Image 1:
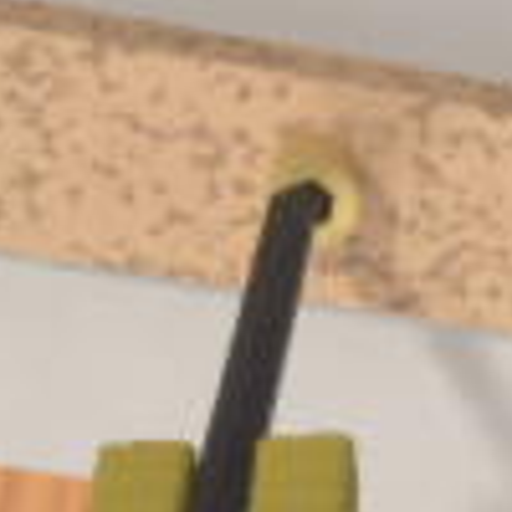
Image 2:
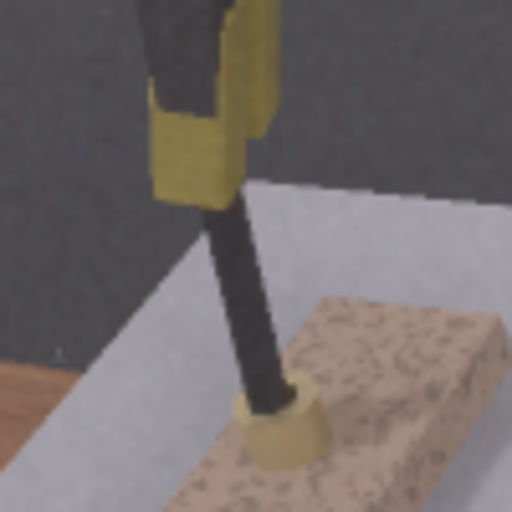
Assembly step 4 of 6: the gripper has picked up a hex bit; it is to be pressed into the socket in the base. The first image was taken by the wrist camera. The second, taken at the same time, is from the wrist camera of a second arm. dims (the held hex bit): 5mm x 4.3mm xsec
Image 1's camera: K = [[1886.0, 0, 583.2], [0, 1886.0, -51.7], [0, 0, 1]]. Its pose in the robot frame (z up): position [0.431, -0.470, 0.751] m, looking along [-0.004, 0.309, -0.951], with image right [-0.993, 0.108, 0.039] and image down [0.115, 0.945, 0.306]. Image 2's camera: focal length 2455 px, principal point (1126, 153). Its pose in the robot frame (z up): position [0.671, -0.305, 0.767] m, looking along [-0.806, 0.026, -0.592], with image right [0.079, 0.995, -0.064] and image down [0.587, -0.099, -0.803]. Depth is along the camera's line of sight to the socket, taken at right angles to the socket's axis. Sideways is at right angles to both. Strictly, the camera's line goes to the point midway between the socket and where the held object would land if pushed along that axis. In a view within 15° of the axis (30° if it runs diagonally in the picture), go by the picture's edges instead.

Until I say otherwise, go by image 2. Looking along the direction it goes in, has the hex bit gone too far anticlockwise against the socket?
Yes

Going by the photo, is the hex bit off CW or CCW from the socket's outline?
It's off 11° CCW.
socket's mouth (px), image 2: (274, 398)

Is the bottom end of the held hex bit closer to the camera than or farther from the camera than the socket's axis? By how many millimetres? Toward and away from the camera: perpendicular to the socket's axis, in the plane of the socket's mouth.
0.9 mm closer
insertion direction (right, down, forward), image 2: [0.06, 0.80, 0.59]
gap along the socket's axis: 0.4 mm
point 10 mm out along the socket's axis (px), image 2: (250, 330)
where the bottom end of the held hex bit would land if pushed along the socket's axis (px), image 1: (294, 202)
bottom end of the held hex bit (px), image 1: (294, 204)
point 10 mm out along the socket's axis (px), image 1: (296, 253)
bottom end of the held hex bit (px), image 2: (268, 402)
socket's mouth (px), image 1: (307, 204)

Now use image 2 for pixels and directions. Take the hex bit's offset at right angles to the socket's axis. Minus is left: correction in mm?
0.8 mm

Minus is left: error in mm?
-0.8 mm

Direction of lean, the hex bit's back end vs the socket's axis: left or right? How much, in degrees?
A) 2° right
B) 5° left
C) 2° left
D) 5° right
D

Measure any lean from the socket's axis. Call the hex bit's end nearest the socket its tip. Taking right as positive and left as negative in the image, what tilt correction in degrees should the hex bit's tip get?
5°

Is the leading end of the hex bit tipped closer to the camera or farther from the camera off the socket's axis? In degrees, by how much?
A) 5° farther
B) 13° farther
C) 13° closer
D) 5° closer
A

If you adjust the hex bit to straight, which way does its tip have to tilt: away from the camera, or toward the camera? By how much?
Toward the camera, 5 degrees
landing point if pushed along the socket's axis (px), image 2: (269, 405)

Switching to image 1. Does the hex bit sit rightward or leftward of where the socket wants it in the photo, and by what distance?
Leftward, 1.2 mm

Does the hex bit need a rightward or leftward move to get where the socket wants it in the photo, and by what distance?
Rightward, 1.2 mm
